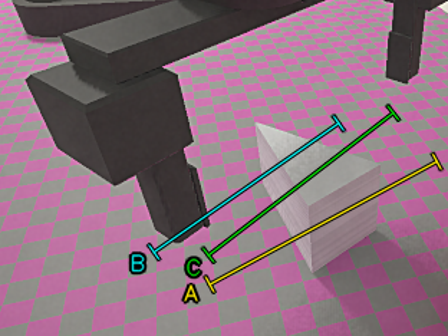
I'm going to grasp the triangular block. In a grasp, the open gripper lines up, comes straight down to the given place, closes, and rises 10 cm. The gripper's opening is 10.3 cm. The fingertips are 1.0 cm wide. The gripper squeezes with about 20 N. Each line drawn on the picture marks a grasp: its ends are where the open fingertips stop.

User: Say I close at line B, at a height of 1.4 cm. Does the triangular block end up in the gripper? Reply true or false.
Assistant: true
